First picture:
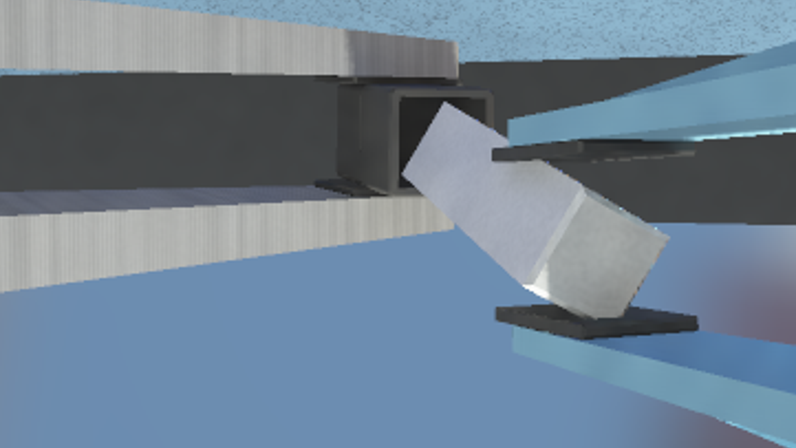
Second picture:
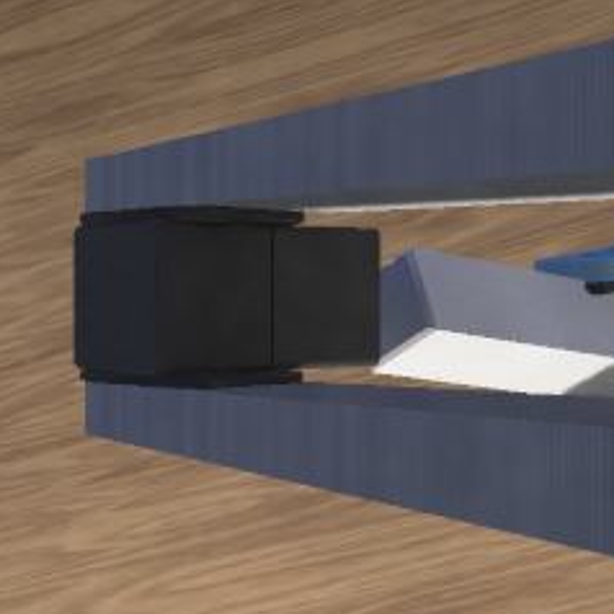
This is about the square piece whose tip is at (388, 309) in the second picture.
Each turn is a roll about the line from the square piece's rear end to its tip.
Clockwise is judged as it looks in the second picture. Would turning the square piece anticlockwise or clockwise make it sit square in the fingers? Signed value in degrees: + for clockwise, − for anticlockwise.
29
